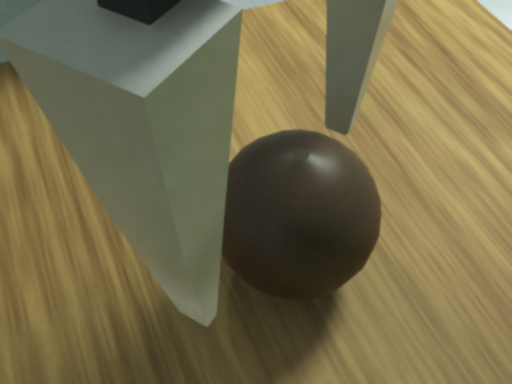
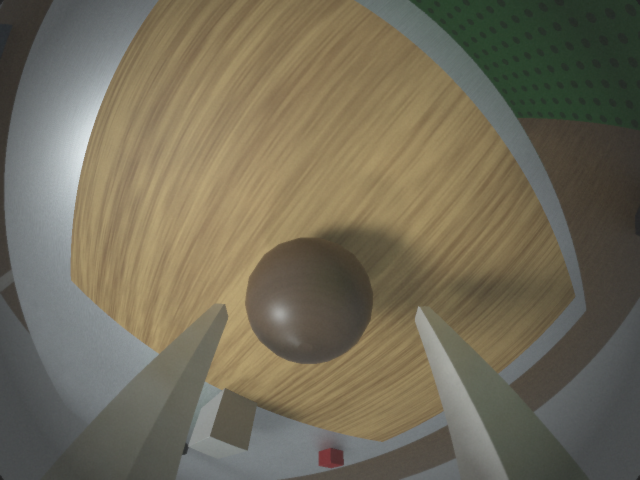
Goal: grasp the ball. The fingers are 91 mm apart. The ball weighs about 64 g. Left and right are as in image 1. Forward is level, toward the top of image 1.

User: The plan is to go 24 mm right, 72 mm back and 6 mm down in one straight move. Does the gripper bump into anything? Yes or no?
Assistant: Yes
